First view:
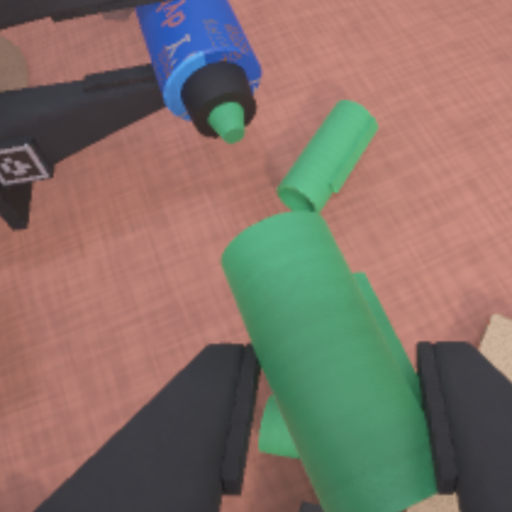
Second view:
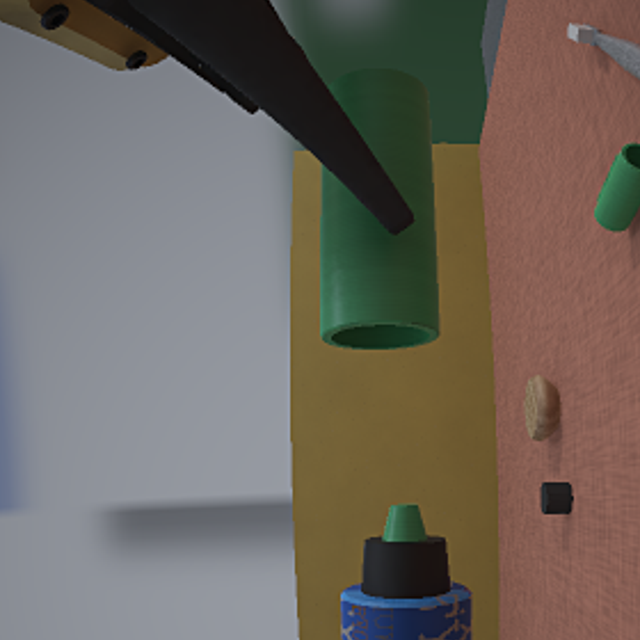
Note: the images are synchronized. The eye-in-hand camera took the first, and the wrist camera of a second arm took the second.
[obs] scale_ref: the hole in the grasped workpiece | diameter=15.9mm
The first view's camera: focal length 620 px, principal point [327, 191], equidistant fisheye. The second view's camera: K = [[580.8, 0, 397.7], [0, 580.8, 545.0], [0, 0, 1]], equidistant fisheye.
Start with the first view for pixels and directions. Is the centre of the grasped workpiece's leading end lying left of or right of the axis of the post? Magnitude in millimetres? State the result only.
left, 1.1 mm

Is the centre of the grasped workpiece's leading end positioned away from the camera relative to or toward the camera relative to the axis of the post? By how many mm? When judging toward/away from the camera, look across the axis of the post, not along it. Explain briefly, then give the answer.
The first view: leading end at [274, 244], post at [234, 135]
The second view: leading end at [380, 337], post at [404, 505]
Let g be the gap along the axis, d the offset away from the first view's camera, and s the offset to the right in the first view
s ≈ -1.1 mm
In the first view it looks 19.4 mm out along the axis: 0.79 g + 0.61 d = 19.4
In the second view it looks -3.3 mm across the axis (right is positive): 0.99 d - 0.1 s = -3.3
Solving: g = 27.2 mm, d = -3.4 mm
Answer: toward, 3.4 mm

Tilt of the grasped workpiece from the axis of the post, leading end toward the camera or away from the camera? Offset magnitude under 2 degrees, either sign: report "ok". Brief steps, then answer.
Leading end at [274, 244]
30 mm back along its center line: [346, 405]
If it were straight, that would be at [345, 405]
The difference has a component of 0.2 px toward the camera
At about 1.24 px/mm, that's 0.2 / 1.24 = 0.2 mm
Its tail end leans asin(0.2 / 30) = 0° that way
Answer: ok
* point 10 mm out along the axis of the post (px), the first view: [250, 174]
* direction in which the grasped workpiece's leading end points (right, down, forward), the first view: [-0.40, -0.77, 0.50]
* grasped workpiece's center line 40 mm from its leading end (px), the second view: [376, 132]
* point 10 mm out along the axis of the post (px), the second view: [403, 443]
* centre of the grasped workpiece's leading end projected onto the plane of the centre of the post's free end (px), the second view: [383, 505]
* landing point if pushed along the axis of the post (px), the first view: [224, 127]

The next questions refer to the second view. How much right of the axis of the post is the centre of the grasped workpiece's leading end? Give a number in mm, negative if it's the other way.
-3.4

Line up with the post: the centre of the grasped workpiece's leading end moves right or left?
right
